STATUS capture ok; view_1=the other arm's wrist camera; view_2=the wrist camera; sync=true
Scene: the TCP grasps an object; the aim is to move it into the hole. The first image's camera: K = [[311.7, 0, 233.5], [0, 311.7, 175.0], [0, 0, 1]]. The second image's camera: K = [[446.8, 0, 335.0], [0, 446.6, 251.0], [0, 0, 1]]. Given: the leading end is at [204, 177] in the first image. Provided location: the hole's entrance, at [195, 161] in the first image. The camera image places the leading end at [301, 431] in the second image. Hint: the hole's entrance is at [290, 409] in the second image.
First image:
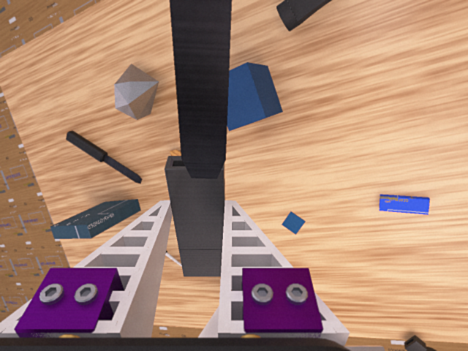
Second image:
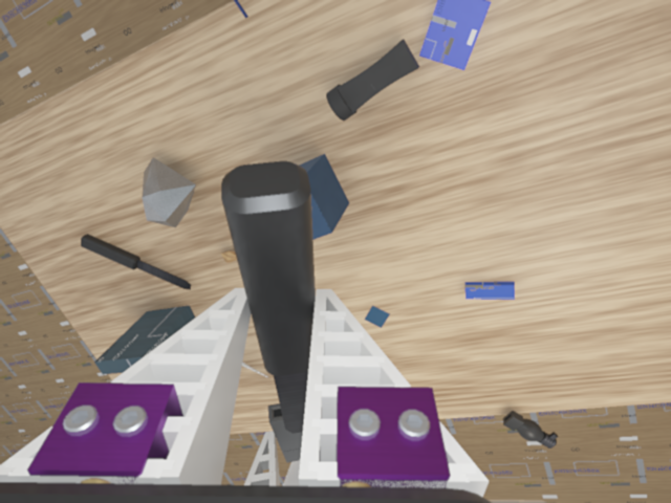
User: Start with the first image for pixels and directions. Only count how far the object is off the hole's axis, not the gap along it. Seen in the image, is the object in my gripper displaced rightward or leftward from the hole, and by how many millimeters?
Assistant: Rightward, 2.6 mm
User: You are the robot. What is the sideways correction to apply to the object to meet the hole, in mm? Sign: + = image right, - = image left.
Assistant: -2.6 mm
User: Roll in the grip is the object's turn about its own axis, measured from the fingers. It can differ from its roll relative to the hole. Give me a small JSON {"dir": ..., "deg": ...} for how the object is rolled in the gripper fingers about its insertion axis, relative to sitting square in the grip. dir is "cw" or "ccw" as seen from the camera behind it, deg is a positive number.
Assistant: {"dir": "ccw", "deg": 10}
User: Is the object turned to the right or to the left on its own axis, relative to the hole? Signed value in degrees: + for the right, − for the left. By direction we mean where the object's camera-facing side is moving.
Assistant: 0
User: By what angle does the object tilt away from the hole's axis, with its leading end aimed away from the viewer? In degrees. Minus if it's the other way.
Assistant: +1
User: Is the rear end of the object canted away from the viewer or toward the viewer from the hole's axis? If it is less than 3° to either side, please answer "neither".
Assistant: neither
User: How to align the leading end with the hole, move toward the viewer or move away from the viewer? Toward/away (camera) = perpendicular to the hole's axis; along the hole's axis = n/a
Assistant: Away
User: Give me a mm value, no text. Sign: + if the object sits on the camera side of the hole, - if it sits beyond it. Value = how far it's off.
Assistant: 11.8
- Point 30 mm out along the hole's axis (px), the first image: [187, 80]
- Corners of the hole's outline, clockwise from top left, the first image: [173, 158], [217, 158], [217, 164], [171, 164]
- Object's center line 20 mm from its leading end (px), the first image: [203, 124]
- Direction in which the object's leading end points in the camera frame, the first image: [-0.05, 0.77, 0.64]
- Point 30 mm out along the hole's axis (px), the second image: [282, 382]
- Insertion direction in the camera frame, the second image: [0.04, 0.64, 0.77]
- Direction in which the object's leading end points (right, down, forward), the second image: [-0.01, 0.64, 0.77]
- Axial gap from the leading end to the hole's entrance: 1.9 mm
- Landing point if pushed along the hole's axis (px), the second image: [302, 432]
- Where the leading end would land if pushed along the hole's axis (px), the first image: [204, 182]
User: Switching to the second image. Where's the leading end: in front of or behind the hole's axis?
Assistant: In front
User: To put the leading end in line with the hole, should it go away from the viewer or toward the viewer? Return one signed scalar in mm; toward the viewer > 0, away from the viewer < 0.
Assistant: -11.9
